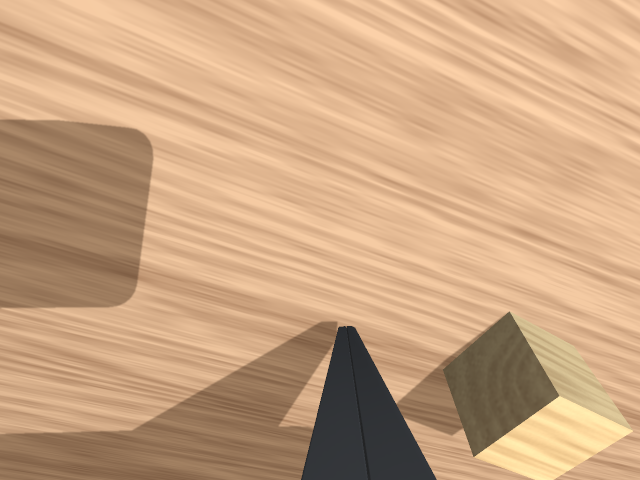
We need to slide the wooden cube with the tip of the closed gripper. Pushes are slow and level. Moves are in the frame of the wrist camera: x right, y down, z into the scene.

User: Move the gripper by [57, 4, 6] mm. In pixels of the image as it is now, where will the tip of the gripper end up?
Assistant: [546, 343]

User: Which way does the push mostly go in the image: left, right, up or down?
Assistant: right

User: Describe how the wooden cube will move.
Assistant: It slides, and turns clockwise by about 45° (seen from above).
